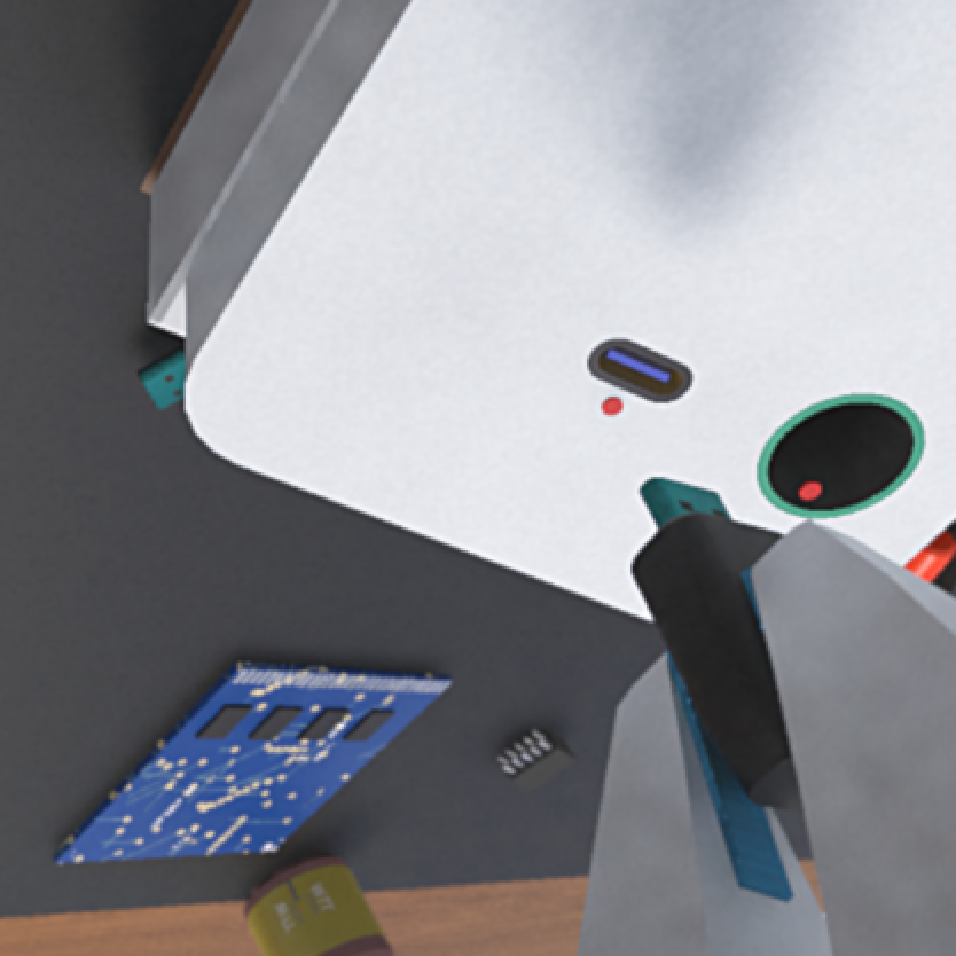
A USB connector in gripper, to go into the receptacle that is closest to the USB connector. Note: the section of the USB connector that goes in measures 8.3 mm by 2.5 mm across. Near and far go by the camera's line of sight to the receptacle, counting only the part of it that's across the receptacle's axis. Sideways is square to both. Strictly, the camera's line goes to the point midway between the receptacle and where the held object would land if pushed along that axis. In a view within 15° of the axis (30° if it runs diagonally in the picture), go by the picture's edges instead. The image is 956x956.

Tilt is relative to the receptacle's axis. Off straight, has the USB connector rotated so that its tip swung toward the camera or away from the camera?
Toward the camera
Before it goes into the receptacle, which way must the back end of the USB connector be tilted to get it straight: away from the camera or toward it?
The back end must be tilted 9° toward the camera.
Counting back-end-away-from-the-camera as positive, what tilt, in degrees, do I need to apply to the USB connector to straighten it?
-9 degrees
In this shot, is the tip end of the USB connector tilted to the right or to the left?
It's tilted to the left.
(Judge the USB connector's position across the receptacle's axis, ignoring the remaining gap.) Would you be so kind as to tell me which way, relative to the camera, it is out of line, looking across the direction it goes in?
Away from the camera
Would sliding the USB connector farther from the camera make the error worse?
Yes
